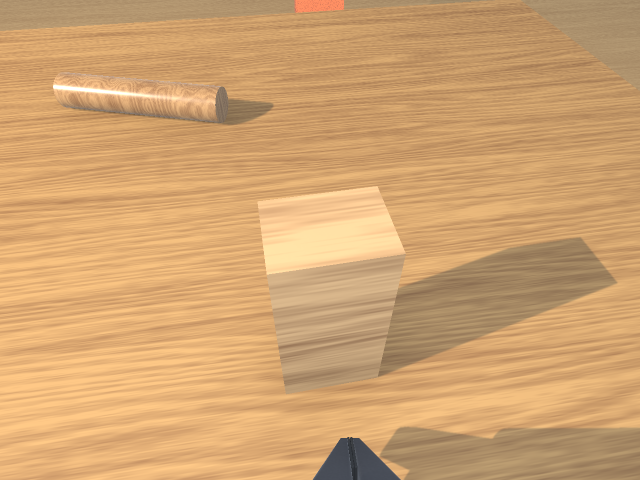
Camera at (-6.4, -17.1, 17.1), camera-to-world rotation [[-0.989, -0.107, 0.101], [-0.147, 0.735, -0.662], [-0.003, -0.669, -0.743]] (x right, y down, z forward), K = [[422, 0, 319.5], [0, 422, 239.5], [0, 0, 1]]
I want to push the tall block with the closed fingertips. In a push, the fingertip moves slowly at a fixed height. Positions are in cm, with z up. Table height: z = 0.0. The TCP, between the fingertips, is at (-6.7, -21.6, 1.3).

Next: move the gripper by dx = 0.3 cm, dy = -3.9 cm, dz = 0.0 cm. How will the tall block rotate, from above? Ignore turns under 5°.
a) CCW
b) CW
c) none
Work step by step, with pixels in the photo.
The push goes from (349, 450) to (352, 347).
In the photo, it goes mostly up.
The center of mass is at (326, 302). Projected to the push's height, it's at (325, 339).
The push's line passes right of the center of mass.
Pushing up, right of the center of mass, turns it counterclockwise.
Answer: a
